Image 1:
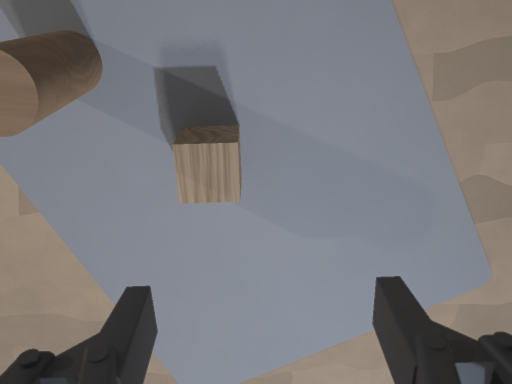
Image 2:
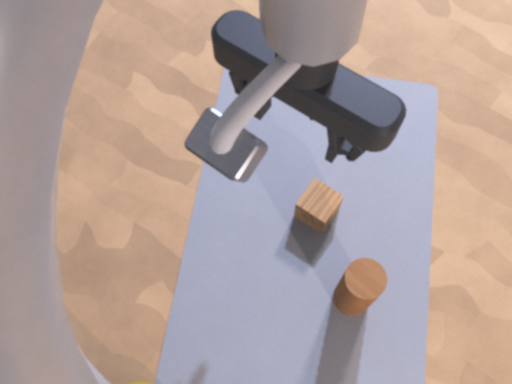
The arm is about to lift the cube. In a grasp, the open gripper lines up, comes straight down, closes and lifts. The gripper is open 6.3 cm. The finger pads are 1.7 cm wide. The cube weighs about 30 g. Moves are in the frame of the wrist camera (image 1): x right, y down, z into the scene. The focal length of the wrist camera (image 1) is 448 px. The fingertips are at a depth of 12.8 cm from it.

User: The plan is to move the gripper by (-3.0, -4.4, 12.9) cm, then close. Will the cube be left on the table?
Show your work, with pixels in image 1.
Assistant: Open fingertips: (153, 174) and (262, 169)
Their height above the table: 4.0 cm
Way in: clear.
Between the pads: nothing. They close 0.3 cm short of it.
Answer: Yes.

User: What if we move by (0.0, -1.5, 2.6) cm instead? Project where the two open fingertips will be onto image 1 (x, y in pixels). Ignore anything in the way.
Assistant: (171, 247) and (353, 240)

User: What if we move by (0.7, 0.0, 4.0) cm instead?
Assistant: (196, 281) and (363, 275)

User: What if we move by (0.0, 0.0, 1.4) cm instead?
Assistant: (164, 297) and (362, 290)

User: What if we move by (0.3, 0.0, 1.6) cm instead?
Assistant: (173, 296) and (368, 289)
